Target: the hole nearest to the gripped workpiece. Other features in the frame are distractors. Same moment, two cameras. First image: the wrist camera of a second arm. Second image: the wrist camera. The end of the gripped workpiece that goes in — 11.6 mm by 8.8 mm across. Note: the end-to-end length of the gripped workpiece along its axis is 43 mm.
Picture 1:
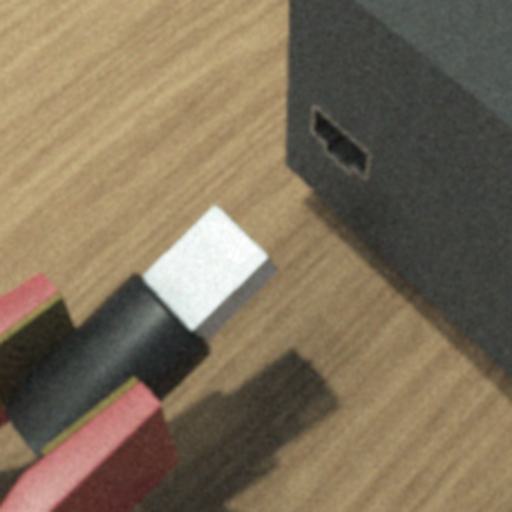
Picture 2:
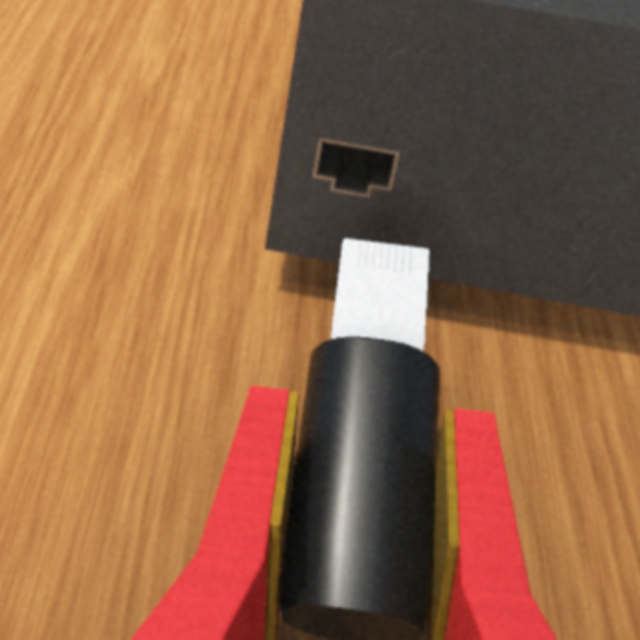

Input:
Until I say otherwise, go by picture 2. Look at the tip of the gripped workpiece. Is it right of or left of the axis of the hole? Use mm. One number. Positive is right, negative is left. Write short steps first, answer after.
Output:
Tip at [384, 255], hole at [355, 164]
Gap along the axis ≈ 24.4 mm
Pushed straight in, it lands at [390, 144]
Its miss has a component of 33.7 px right
Scale that way ≈ 6.13 px/mm
Offset = 33.7 / 6.13 = 5.5 mm
So: 5.5

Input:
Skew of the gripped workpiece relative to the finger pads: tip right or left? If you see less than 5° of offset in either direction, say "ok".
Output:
ok

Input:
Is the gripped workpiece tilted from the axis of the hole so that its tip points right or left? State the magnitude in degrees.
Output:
Right, 1°

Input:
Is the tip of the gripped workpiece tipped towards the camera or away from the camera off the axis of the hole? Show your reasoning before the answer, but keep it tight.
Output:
If it were straight, the gripped workpiece would be seen about 45° from end-on
It's seen about 60° from end-on
Its back end leans 60 - 45 = 15° away from the camera, so its tip points towards the camera
So: Towards

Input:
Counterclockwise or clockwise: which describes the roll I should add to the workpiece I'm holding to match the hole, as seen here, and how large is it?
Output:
Clockwise, 5°.

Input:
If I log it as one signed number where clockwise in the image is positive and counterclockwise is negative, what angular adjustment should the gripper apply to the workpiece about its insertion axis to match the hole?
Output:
5°

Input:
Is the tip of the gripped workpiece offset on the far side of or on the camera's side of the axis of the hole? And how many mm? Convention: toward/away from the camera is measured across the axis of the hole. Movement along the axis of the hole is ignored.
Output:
Camera's side, 4.7 mm

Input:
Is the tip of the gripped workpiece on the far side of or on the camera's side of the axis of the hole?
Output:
Camera's side
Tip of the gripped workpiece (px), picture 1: [247, 238]
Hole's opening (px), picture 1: [340, 142]
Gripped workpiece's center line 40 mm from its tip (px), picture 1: [55, 427]
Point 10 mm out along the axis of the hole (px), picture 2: [351, 206]
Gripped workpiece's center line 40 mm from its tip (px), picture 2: [354, 589]
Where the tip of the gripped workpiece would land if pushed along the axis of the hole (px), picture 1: [364, 144]

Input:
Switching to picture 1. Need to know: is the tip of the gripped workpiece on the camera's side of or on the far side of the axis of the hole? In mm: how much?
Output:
Camera's side, 6.8 mm

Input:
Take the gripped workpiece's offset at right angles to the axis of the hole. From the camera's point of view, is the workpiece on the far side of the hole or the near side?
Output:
The near side
